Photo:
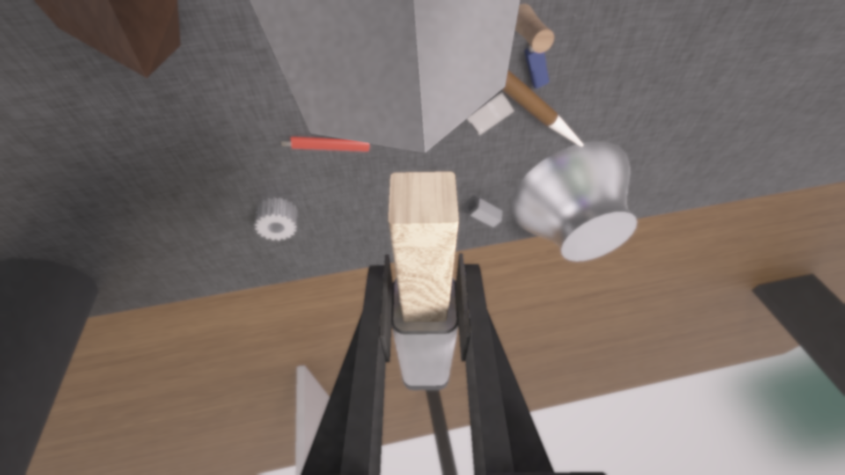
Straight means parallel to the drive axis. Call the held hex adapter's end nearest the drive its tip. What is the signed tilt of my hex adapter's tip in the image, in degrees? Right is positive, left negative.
3°

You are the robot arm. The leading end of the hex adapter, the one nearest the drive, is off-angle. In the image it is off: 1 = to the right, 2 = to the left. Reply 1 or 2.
1

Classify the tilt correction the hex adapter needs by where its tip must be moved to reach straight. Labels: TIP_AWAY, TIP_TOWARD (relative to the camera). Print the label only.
TIP_TOWARD

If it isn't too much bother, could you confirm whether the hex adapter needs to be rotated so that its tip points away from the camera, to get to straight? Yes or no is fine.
No

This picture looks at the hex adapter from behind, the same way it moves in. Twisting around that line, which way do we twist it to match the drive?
Clockwise.

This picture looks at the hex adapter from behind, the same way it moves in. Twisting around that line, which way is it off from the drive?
Counterclockwise.

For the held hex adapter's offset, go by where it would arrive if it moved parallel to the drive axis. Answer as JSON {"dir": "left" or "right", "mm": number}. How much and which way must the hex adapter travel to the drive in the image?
{"dir": "right", "mm": 2.5}

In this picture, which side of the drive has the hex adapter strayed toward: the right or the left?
It has strayed toward the left.

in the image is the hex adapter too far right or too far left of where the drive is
too far left
